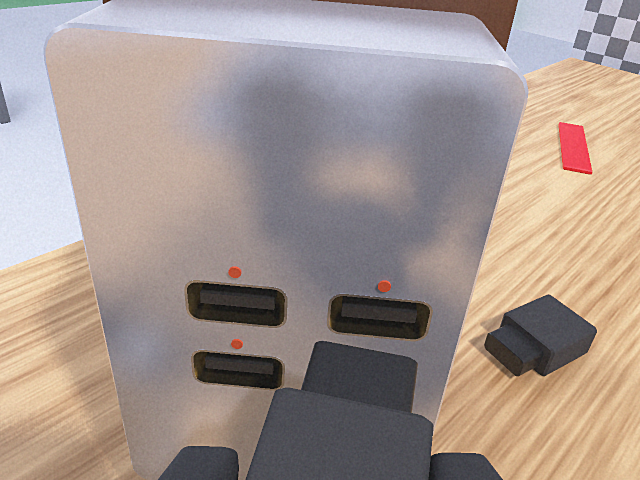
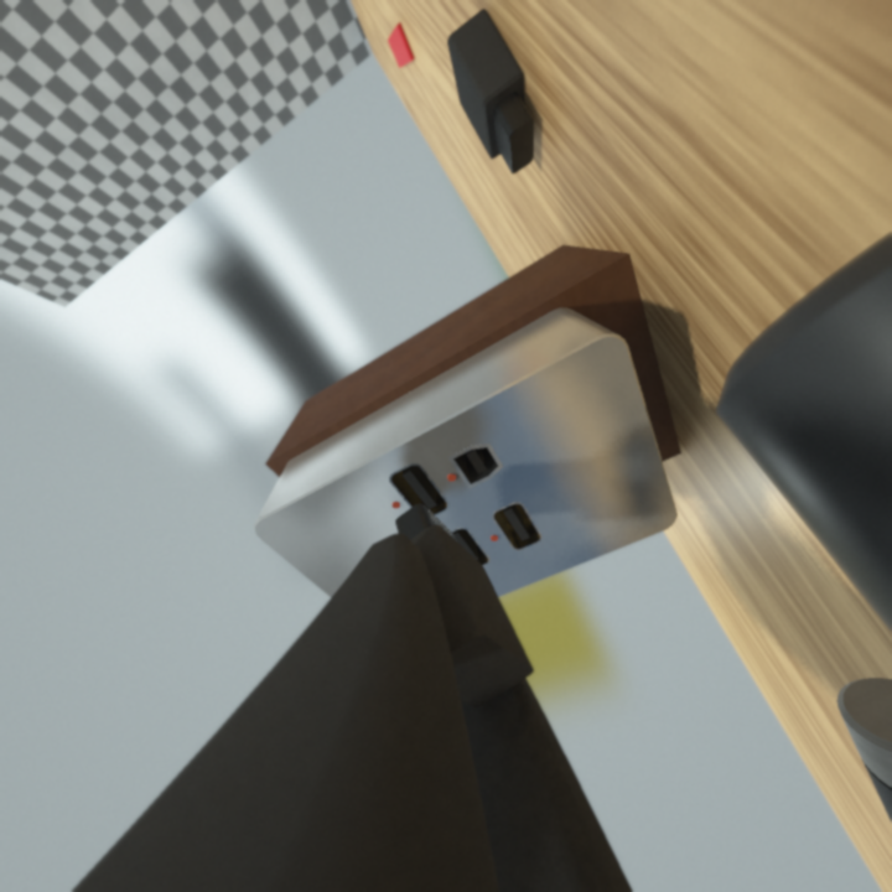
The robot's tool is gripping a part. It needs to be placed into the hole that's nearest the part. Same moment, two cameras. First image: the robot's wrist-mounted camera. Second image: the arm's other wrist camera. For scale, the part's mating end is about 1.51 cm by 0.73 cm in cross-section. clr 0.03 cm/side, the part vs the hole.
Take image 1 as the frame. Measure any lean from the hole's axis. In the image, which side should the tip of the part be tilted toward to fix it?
Left
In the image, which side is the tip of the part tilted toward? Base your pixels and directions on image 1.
Right
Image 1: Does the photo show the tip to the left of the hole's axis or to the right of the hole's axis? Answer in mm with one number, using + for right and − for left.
-2.2
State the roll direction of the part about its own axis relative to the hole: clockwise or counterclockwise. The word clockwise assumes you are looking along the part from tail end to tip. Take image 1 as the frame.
Counterclockwise
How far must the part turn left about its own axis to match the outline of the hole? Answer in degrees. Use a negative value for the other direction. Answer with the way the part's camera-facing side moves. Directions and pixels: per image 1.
-2.9
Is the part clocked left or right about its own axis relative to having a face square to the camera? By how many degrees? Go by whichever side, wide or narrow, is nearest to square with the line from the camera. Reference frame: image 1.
Left, 4.3 deg
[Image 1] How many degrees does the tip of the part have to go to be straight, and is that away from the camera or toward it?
10.0°, away from the camera
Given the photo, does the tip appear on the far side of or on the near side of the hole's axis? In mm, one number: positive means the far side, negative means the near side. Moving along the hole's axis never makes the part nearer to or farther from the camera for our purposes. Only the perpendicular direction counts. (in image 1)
-0.3
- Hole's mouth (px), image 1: [378, 318]
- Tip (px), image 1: [364, 361]
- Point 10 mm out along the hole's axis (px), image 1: [380, 364]
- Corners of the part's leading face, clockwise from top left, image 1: [314, 337], [419, 357], [414, 385], [315, 365]
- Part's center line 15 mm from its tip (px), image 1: [343, 461]
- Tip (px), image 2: [425, 528]
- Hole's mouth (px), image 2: [419, 492]
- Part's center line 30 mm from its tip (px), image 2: [477, 668]
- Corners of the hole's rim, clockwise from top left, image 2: [387, 477], [416, 462], [450, 507], [422, 520]
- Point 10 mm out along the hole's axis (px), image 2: [420, 522]
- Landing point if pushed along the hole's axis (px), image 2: [424, 499]
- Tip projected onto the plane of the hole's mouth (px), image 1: [365, 316]
